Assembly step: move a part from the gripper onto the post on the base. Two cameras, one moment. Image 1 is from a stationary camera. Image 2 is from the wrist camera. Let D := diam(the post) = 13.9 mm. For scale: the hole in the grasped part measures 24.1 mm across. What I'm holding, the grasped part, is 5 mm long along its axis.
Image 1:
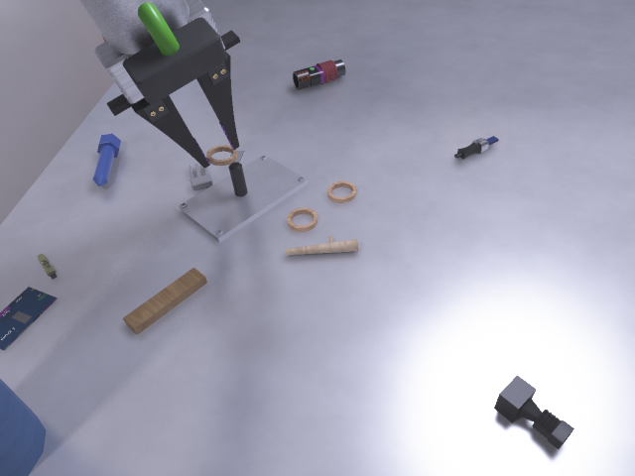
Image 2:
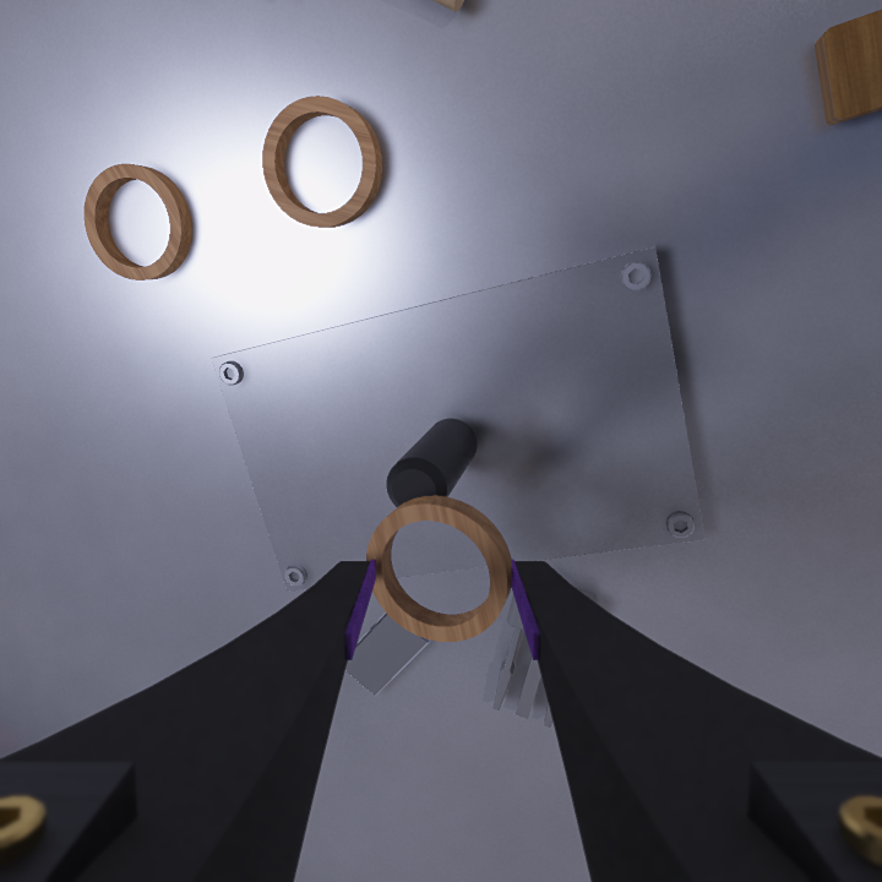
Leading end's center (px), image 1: (222, 157)
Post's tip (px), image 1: (234, 164)
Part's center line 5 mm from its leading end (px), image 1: (221, 153)
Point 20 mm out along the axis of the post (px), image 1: (231, 148)
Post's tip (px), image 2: (413, 490)
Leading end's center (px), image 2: (442, 563)
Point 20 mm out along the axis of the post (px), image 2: (384, 527)
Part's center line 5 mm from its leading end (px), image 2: (434, 573)
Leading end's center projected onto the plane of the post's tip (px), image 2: (446, 556)
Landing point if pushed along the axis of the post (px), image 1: (222, 160)

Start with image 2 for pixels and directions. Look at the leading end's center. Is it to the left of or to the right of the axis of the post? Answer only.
Right

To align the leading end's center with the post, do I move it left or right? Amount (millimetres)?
Left, 7.2 mm

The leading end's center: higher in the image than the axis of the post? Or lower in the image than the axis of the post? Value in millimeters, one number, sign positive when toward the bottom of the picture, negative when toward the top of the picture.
14.9

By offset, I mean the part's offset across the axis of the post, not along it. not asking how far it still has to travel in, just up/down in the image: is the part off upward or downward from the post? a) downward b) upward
a

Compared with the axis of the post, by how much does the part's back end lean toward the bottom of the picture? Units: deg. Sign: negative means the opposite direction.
-1

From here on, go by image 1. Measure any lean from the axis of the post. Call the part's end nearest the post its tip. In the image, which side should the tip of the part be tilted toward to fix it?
Right

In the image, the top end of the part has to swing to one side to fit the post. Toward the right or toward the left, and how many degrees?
Toward the left, 5°
